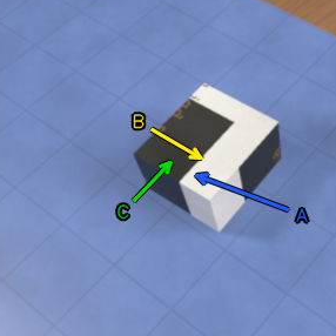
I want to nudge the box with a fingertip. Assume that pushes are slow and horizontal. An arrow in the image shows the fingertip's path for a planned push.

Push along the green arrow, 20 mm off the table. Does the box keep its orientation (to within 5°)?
No.
